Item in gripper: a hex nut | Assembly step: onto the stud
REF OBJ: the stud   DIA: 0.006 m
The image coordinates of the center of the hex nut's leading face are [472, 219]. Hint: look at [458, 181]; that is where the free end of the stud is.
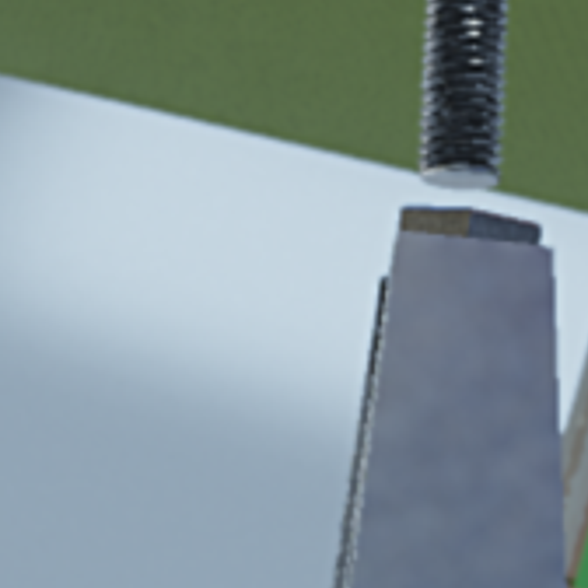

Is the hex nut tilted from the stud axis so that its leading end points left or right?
right

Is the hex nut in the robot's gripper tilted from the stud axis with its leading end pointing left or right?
right

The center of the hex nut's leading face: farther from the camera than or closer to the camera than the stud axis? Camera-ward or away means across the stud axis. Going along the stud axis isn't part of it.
closer

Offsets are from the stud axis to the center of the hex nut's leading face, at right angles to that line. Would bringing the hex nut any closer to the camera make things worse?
Yes
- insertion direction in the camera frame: [0.06, -0.97, 0.23]
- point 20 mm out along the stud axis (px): [445, 465]
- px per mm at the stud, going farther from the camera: 3.5
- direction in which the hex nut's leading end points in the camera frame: [0.15, -0.98, 0.15]
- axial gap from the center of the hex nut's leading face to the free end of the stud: 3.6 mm
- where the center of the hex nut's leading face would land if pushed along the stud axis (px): [474, 168]
